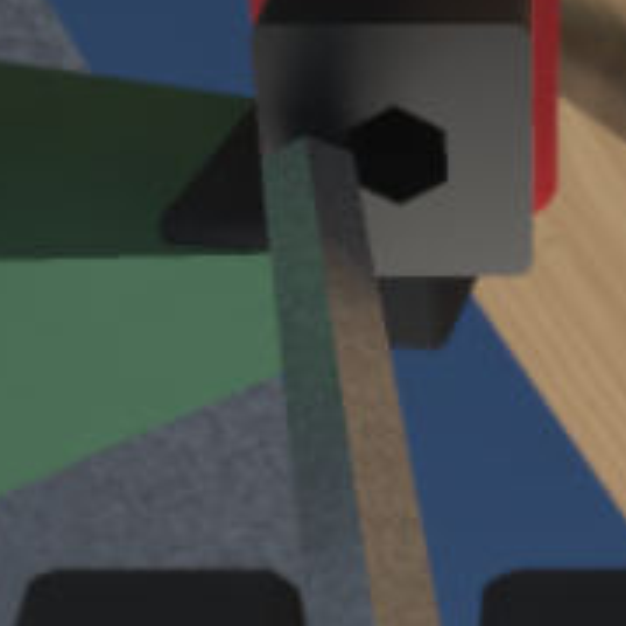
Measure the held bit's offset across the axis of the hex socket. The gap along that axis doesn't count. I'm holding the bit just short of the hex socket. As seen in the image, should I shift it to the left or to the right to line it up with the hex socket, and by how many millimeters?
To the right, 4.5 mm

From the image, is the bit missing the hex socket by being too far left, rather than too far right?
Yes

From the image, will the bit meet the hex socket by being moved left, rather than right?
No

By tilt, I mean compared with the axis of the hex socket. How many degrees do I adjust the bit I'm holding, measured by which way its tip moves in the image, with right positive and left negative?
11°

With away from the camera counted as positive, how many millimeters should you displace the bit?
-1.3 mm

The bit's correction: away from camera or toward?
Toward the camera.
